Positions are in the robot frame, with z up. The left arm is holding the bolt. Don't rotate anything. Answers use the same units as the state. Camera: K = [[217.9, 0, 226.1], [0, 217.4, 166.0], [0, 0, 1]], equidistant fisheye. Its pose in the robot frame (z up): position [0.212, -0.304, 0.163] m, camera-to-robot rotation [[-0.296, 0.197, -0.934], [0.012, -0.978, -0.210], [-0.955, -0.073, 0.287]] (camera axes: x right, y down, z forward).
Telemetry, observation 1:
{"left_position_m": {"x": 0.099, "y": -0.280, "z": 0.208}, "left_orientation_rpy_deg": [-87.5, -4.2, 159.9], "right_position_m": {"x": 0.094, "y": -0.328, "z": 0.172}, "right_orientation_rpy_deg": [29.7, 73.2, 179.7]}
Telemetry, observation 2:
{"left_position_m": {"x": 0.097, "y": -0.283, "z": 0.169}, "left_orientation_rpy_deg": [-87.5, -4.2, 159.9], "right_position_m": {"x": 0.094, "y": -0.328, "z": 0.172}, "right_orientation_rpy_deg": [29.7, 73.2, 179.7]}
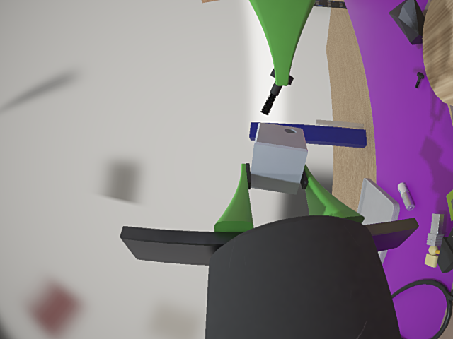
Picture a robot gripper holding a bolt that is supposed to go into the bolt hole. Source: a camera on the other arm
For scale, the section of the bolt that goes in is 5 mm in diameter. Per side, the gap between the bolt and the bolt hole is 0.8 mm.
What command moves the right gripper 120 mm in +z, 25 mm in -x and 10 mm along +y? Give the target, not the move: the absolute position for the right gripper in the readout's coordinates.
{"x": 0.069, "y": -0.318, "z": 0.292}
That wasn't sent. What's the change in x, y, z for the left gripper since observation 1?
{"x": -0.002, "y": -0.003, "z": -0.039}
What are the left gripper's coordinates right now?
{"x": 0.097, "y": -0.283, "z": 0.169}
